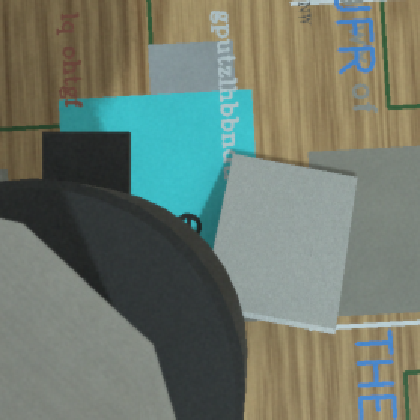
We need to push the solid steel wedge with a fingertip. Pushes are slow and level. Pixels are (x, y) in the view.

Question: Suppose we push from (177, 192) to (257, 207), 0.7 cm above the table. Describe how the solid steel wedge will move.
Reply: It slides, and turns clockwise by about 15° (seen from above).
